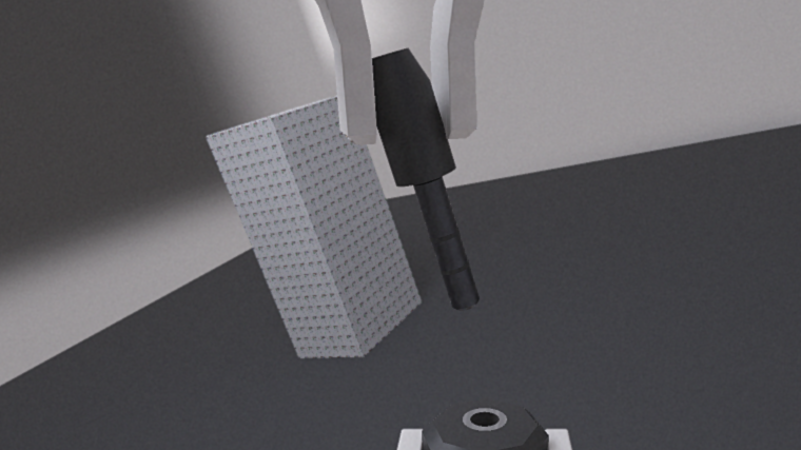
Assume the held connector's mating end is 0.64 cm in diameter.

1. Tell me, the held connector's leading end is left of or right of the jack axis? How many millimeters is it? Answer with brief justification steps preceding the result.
Leading end at (467, 305), jack at (484, 419)
Gap along the axis ≈ 27.9 mm
Pushed straight in, it lands at (467, 422)
Its miss has a component of 17.4 px left
Scale that way ≈ 4.38 px/mm
Offset = 17.4 / 4.38 = 4.0 mm
Answer: Left, 4.0 mm
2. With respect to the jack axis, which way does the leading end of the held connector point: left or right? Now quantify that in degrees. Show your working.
Leading end at (467, 305)
50 mm back along its center line: (395, 79)
If it were straight, that would be at (466, 69)
The difference has a component of 69.2 px left
At about 5.03 px/mm, that's 69.2 / 5.03 = 13.8 mm
Its tail end leans asin(13.8 / 50) = 16° that way, so its leading end points right
Answer: Right, 16°
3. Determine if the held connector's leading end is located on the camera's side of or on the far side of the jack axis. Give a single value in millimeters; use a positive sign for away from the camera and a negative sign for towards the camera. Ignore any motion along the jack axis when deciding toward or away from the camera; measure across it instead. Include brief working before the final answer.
Leading end at (467, 305), jack at (484, 419)
Gap along the axis ≈ 27.9 mm
Pushed straight in, it lands at (467, 422)
Its miss has a component of 3.5 px towards the camera
Scale that way ≈ 2.23 px/mm
Offset = 3.5 / 2.23 = 1.6 mm
Answer: -1.6
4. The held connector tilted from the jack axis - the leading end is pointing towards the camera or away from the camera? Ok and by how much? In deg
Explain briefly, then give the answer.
If it were straight, the held connector would be seen about 71° from end-on
It's seen about 67° from end-on
Its tail end leans 71 - 67 = 4° towards the camera, so its leading end points away from the camera
Answer: Away, 4°
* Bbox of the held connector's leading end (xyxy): [457, 301, 476, 310]
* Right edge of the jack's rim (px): (499, 419)
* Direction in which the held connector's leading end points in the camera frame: [0.27, 0.92, 0.28]
